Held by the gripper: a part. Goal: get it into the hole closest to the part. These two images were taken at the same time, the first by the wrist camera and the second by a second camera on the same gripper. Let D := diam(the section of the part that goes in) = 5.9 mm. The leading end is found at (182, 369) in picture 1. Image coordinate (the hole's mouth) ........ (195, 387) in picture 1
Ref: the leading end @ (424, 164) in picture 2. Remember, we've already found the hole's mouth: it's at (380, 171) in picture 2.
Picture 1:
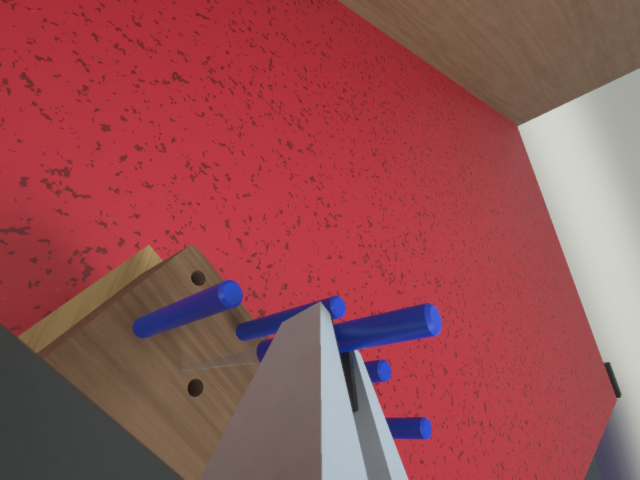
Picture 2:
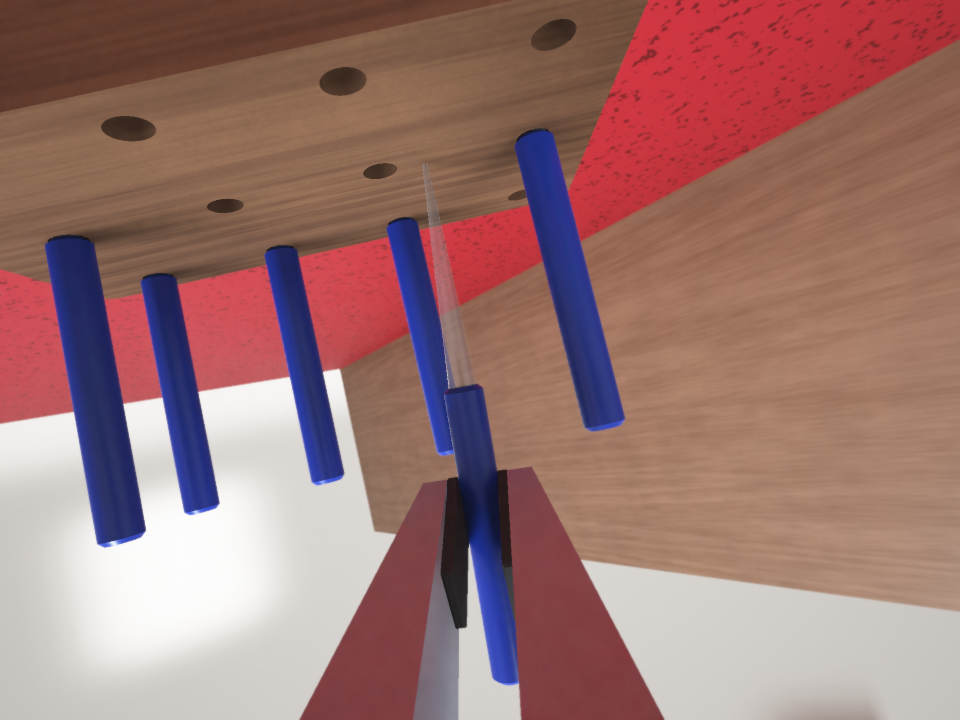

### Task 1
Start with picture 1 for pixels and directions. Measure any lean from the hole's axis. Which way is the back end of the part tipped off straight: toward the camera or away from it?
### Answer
The back end is tipped away from the camera.
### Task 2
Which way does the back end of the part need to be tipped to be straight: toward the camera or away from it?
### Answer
The back end needs to be tipped toward the camera.
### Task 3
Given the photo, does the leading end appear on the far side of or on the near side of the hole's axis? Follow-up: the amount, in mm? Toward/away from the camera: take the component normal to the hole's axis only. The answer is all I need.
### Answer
5.3 mm to the near side
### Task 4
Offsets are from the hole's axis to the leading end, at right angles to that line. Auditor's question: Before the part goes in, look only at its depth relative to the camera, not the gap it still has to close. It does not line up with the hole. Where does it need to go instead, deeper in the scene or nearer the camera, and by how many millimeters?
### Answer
Deeper in the scene, 5.3 mm
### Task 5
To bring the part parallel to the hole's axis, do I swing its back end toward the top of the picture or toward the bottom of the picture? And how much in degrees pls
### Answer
0°
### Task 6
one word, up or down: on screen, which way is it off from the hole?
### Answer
up
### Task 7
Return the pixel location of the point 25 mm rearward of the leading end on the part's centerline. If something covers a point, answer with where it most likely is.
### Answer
(221, 361)
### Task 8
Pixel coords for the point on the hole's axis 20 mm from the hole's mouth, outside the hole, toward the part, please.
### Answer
(222, 384)
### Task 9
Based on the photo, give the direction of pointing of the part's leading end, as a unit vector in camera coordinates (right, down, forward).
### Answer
[-0.77, 0.30, 0.56]
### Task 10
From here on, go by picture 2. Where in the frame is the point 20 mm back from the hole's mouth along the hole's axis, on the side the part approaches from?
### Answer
(401, 263)
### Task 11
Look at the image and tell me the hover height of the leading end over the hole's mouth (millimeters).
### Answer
0.2
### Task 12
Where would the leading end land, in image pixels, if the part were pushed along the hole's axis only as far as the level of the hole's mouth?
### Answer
(424, 163)
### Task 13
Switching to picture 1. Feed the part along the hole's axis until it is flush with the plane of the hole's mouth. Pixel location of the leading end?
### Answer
(182, 369)
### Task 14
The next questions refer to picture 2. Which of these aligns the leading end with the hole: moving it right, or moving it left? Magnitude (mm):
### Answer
9.4 mm left
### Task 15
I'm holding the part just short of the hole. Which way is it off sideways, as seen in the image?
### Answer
Right.
